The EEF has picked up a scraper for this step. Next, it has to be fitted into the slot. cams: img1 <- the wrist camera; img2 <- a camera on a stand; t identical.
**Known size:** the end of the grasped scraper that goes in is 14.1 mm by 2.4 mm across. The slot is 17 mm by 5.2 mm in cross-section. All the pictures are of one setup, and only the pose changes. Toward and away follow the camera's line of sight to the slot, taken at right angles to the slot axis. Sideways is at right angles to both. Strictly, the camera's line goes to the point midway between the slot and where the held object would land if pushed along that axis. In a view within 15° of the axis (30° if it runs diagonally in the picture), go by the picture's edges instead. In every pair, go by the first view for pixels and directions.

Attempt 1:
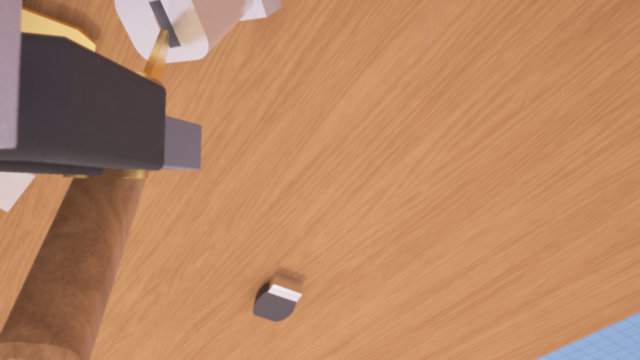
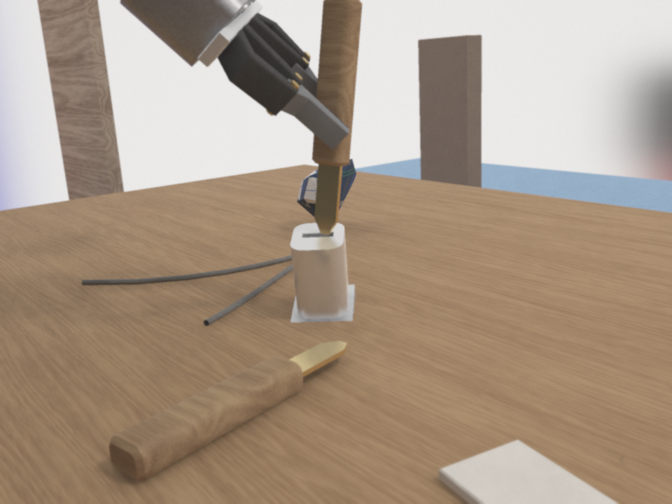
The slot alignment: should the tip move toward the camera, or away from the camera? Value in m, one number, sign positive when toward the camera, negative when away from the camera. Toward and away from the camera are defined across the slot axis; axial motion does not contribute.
+0.002
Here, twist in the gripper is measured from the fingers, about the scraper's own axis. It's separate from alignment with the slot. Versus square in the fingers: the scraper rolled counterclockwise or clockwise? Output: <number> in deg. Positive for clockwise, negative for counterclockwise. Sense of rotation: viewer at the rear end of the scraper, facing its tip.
+32
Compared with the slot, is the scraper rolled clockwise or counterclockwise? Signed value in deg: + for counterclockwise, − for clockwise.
-31
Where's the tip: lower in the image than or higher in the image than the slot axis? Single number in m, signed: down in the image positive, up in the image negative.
+0.004
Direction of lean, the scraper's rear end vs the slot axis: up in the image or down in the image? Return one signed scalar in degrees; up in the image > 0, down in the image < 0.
-13
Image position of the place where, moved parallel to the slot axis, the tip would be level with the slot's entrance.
x=168, y=35

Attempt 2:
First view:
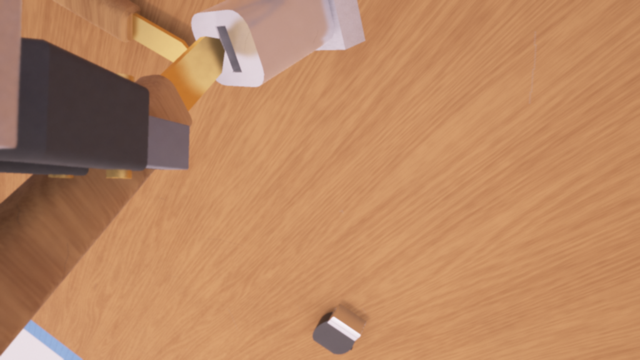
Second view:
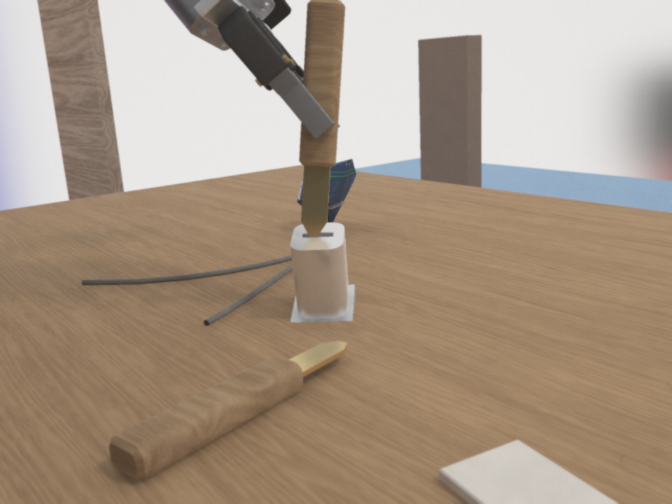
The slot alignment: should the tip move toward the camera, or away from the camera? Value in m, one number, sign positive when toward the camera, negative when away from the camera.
+0.002
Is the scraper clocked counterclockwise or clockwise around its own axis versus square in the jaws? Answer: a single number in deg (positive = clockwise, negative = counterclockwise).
-3
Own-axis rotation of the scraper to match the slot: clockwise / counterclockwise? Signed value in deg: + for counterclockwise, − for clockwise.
+2
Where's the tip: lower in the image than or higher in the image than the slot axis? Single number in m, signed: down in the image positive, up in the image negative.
-0.003
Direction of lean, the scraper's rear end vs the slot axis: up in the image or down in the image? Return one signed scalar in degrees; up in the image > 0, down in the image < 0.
-11
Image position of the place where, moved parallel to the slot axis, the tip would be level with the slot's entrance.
x=222, y=44

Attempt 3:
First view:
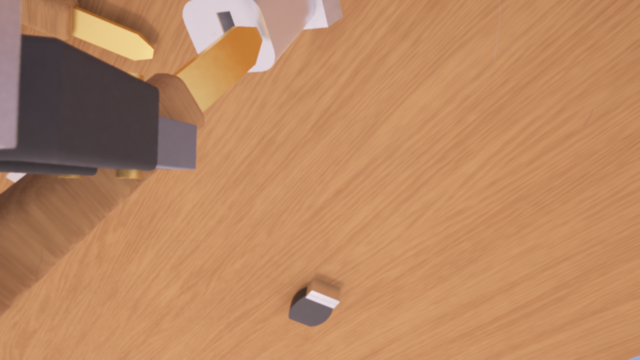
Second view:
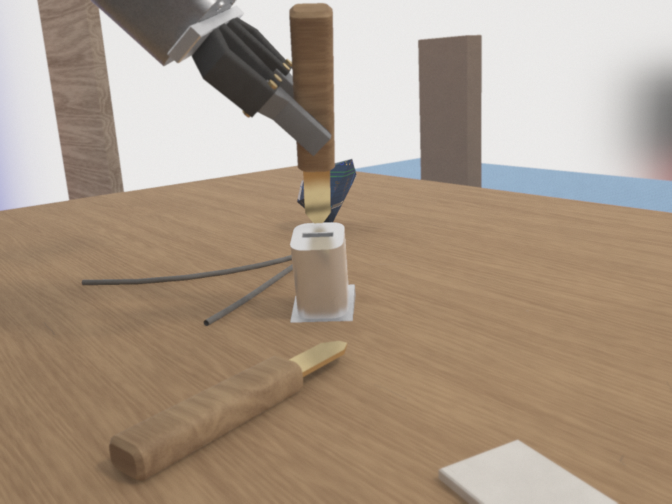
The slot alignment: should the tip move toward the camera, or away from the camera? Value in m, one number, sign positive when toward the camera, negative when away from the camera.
-0.011
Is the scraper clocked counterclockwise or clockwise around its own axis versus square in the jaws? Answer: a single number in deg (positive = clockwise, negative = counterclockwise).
-6
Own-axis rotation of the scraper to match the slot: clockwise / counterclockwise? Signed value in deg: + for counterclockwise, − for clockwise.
-5
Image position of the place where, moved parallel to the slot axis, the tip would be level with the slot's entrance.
x=260, y=31

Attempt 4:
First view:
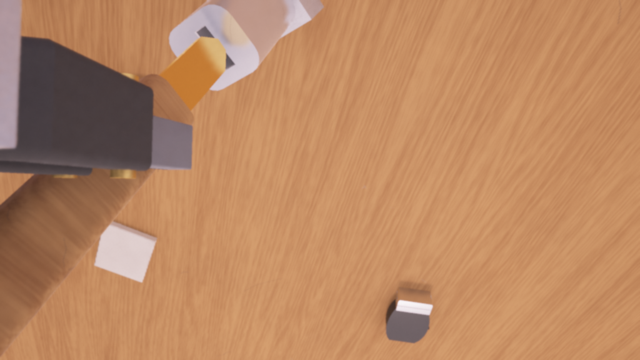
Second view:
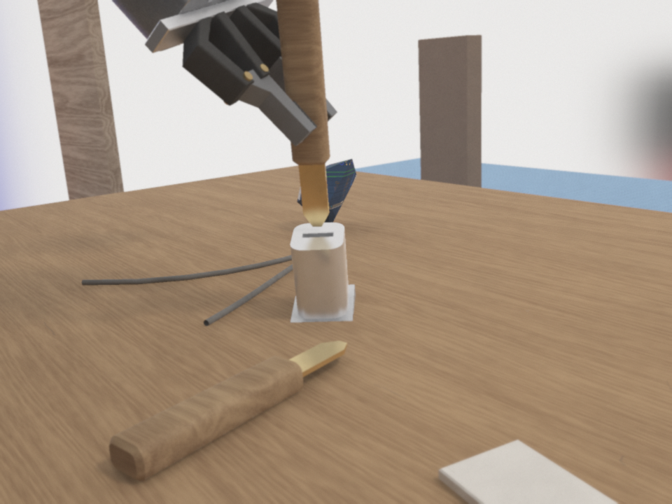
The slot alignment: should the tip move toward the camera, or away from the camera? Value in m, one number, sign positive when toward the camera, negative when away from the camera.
-0.005
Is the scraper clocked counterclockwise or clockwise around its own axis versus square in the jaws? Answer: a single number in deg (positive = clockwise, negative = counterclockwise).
-16
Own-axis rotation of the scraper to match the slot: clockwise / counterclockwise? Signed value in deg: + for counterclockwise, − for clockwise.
+5
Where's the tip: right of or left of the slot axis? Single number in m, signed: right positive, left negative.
+0.001
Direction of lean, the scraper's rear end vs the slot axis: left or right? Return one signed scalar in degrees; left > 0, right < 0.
0
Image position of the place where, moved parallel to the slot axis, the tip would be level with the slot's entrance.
x=223, y=42

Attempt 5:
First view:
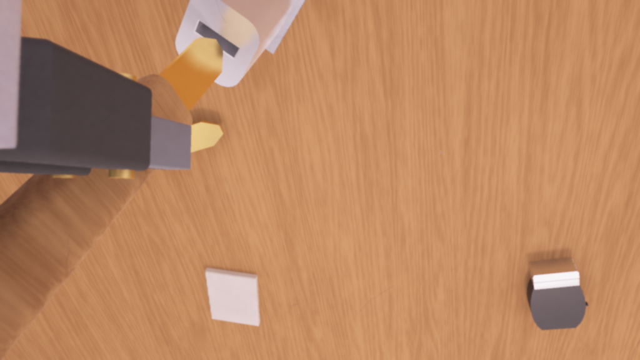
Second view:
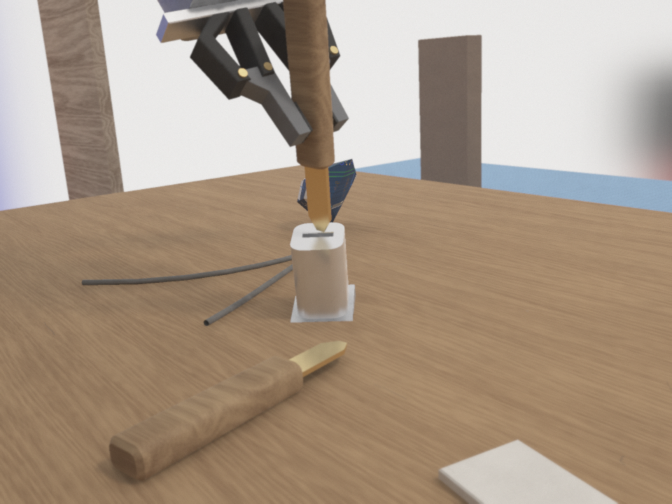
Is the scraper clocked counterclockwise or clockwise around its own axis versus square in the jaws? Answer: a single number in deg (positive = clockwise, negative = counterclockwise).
-11
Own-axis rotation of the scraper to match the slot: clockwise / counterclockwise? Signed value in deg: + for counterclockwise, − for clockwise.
+34
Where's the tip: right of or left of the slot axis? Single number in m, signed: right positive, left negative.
+0.002
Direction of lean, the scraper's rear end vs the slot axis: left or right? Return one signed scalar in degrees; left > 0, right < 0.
0
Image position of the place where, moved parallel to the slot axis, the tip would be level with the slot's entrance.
x=221, y=43
